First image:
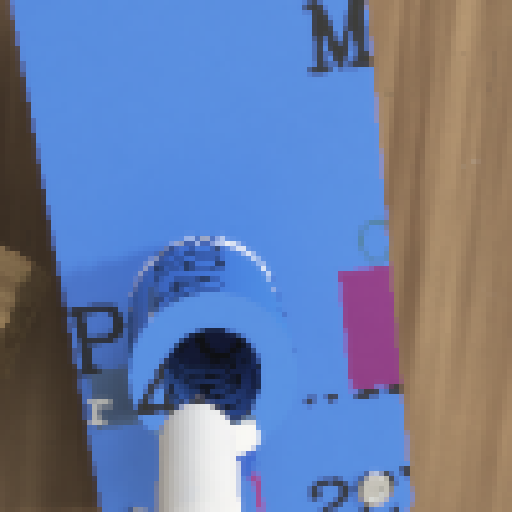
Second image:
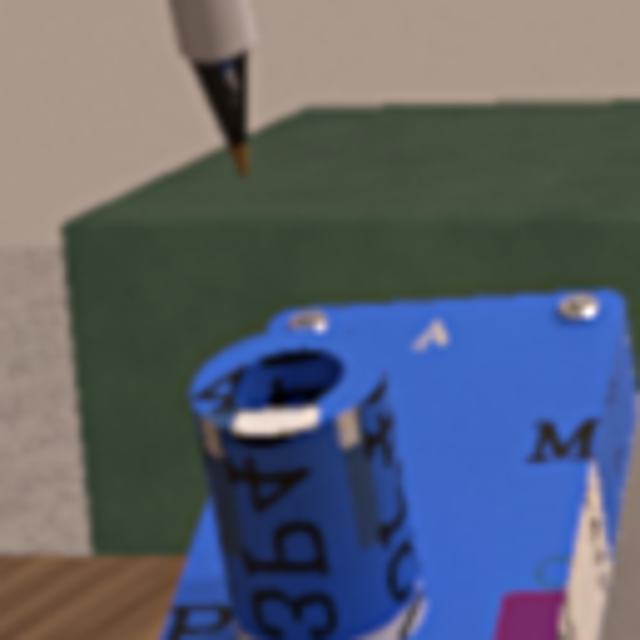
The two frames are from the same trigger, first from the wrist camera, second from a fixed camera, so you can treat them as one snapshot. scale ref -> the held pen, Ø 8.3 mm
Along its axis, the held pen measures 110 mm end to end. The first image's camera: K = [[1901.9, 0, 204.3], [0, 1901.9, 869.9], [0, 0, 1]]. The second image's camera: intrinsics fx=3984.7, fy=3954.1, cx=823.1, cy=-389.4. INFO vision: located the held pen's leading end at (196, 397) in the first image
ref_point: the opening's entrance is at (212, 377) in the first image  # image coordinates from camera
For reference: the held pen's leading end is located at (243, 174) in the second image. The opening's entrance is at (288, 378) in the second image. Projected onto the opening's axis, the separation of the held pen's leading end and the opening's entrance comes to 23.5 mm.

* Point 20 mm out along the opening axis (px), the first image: (219, 424)
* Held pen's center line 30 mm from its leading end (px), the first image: (197, 482)
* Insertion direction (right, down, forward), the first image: [-0.04, -0.50, 0.86]
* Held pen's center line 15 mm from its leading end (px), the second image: (218, 54)
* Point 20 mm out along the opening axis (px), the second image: (260, 222)
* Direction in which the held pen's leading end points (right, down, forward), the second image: [0.13, 0.93, 0.35]
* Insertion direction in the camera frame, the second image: [0.10, 0.93, 0.36]
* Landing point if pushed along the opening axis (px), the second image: (276, 357)
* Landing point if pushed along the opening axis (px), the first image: (190, 343)

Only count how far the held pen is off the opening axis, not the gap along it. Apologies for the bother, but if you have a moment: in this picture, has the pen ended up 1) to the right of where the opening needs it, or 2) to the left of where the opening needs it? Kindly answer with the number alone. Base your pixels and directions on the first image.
2

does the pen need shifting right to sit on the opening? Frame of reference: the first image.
yes

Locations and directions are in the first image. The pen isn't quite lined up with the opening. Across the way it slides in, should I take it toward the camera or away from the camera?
away

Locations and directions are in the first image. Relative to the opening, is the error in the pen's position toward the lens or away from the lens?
Toward the lens
